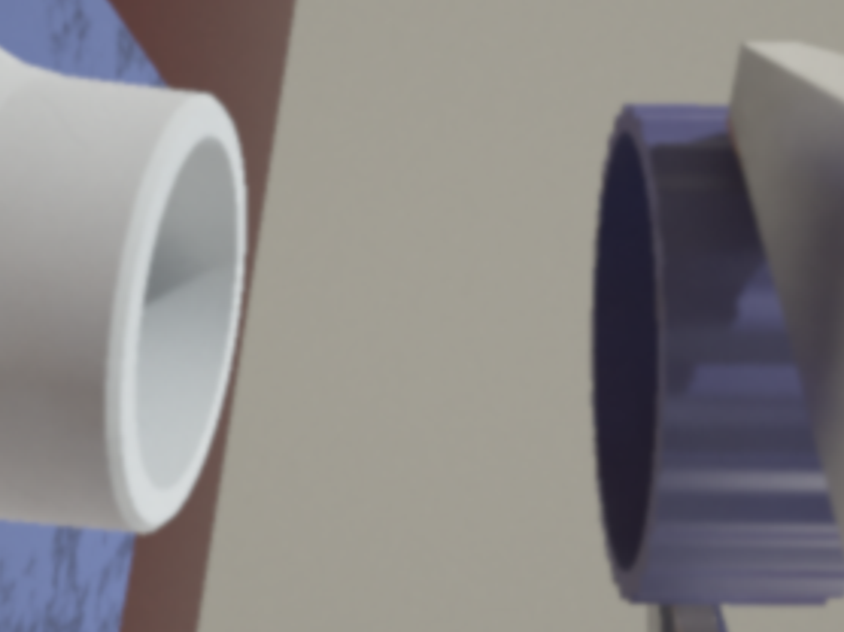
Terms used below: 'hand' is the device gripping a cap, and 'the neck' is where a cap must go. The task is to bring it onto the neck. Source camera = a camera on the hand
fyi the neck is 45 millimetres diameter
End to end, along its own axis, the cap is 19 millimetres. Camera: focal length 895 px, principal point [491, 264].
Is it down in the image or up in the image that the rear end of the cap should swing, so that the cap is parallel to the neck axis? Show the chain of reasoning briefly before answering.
Leading end at [617, 346]
10 mm back along its center line: [709, 348]
If it were straight, that would be at [707, 356]
The difference has a component of 9.0 px up in the image
At about 9.2 px/mm, that's 9.0 / 9.2 = 1.0 mm
Its rear end leans asin(1.0 / 10) = 6° that way, so its leading end points down in the image
Answer: down
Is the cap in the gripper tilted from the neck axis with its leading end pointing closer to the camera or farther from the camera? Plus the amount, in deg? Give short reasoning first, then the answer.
Leading end at [617, 346]
10 mm back along its center line: [709, 348]
If it were straight, that would be at [707, 356]
The difference has a component of 2.2 px closer to the camera
At about 2.94 px/mm, that's 2.2 / 2.94 = 0.7 mm
Its rear end leans asin(0.7 / 10) = 4° that way, so its leading end points farther from the camera
Answer: farther, 4 degrees
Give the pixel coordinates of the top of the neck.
[196, 311]
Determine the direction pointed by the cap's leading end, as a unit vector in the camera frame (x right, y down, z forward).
[-1.00, -0.01, 0.00]
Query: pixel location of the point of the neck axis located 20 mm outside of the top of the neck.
[386, 332]
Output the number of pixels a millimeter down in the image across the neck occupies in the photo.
9.6
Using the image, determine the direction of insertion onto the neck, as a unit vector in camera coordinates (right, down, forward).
[-0.99, -0.12, -0.07]
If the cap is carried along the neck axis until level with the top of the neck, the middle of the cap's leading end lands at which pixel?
[197, 299]
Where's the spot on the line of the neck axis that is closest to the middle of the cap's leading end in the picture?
[616, 357]
